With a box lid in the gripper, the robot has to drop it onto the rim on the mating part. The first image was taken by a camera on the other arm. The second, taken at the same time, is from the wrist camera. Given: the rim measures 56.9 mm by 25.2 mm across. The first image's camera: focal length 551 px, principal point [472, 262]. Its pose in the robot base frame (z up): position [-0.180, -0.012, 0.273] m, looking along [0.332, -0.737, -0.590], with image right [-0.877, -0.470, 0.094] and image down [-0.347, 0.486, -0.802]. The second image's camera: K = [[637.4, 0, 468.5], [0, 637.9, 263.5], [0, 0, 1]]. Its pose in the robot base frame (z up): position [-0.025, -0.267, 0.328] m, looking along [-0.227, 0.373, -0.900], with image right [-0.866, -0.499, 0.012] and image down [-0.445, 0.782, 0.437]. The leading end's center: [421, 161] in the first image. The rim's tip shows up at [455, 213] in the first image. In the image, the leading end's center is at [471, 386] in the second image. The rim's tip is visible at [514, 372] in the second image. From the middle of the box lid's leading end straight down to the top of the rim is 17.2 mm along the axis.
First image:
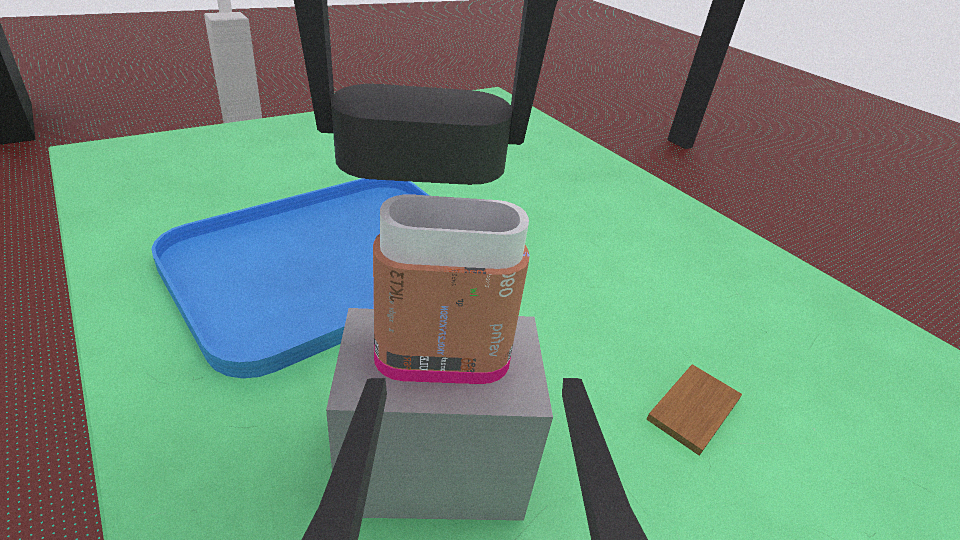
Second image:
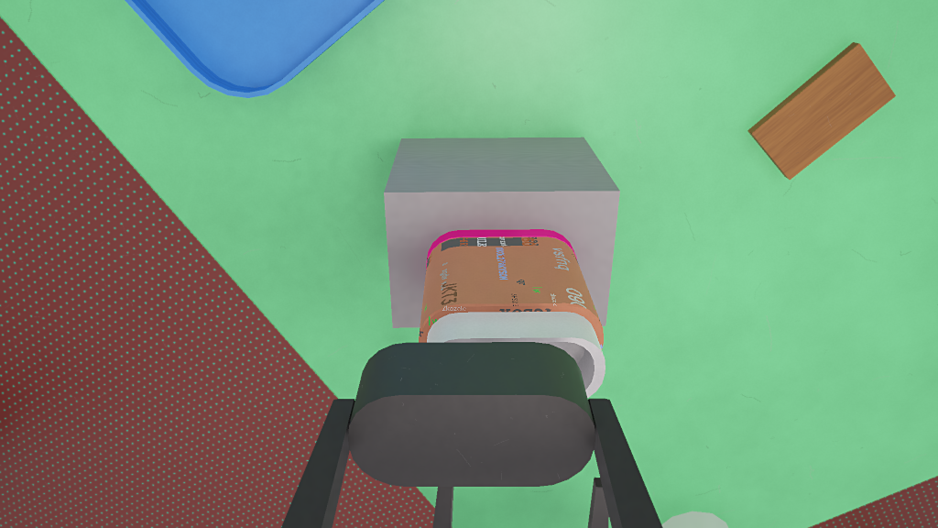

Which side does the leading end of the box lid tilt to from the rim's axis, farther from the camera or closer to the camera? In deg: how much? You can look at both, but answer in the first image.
farther, 2°

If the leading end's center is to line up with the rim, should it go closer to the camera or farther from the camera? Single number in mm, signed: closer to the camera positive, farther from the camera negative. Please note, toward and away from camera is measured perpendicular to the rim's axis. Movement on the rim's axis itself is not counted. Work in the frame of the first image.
7.3

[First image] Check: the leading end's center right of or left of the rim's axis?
left

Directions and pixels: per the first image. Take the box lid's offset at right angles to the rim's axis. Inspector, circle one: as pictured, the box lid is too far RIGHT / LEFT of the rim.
Left
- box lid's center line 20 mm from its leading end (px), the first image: [422, 110]
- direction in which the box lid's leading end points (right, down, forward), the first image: [-0.08, 0.78, 0.62]
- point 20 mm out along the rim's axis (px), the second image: [520, 413]
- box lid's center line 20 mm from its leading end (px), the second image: [471, 435]
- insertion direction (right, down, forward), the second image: [-0.01, -0.44, 0.90]
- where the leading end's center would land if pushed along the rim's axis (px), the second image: [470, 352]
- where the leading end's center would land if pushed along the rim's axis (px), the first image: [419, 201]

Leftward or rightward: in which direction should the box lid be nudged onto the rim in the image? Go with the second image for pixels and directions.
Rightward

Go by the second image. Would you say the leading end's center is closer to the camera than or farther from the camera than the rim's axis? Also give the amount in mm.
closer, 8.6 mm

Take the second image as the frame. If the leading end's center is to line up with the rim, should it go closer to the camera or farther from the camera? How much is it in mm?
farther, 8.6 mm

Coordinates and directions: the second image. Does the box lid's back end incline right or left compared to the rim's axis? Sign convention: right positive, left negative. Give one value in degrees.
-1
